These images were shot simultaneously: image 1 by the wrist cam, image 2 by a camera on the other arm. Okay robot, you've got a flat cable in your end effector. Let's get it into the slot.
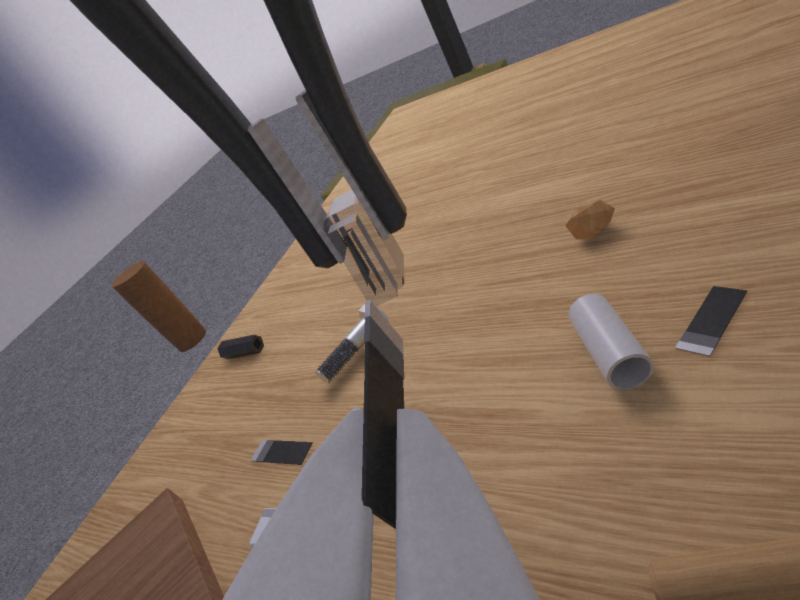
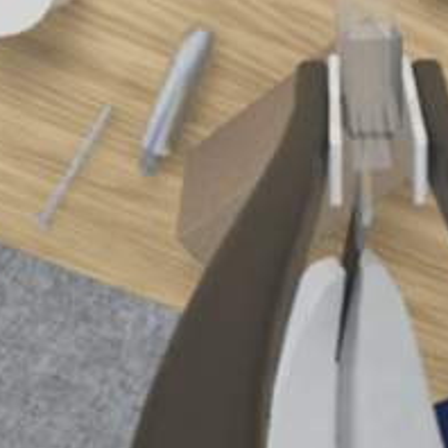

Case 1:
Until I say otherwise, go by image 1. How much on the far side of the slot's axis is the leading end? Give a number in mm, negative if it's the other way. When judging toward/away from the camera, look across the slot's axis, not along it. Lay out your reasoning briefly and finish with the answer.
Image 1: leading end at (384, 321), slot at (363, 266)
Image 2: leading end at (367, 180), slot at (367, 144)
Let g be the gap along the axis, d the offset away from image 1's camera, and s the offset to the right in image 1
s ≈ 5.5 mm
In image 1 it looks 10.3 mm out along the axis: 0.4 g + 0.92 d - 0.06 s = 10.3
In image 2 it looks 6.2 mm out along the axis: 0.92 g - 0.3 d - 0.24 s = 6.2
Solving: g = 10.5 mm, d = 7.0 mm
Answer: 7.0
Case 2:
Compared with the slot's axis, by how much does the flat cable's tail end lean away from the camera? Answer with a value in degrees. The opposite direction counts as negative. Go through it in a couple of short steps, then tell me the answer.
If it were straight, the flat cable would be seen about 29° from end-on
It's seen about 49° from end-on
Its tail end leans 49 - 29 = 20° farther from the camera, so its leading end points closer to the camera
Answer: 20
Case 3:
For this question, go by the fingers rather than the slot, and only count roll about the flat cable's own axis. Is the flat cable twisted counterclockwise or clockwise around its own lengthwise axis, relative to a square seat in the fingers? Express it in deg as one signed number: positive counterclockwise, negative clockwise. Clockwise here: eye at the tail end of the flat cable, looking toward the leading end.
27
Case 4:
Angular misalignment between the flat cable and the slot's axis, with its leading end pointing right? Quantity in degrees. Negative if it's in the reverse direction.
-4
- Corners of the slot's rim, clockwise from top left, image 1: (341, 239), (350, 234), (384, 292), (375, 296)
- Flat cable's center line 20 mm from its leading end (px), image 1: (385, 407)
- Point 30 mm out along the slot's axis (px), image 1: (352, 338)
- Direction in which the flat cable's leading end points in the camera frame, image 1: [-0.03, -0.73, 0.68]
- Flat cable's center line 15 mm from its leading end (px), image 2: (354, 241)
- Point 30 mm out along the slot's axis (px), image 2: (368, 309)
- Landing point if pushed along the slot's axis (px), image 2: (367, 124)
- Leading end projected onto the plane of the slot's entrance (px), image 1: (385, 298)
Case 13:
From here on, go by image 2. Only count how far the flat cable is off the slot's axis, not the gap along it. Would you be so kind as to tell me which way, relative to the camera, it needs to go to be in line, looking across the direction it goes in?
Toward the camera
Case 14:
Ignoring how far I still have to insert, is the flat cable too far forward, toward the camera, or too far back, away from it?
It's too far back.
